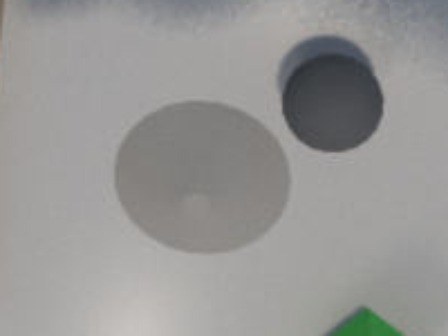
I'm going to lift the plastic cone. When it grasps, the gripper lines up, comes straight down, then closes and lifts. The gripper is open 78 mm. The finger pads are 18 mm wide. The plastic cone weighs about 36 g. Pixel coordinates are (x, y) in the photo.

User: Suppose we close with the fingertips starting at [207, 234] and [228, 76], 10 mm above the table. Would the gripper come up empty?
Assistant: Yes.
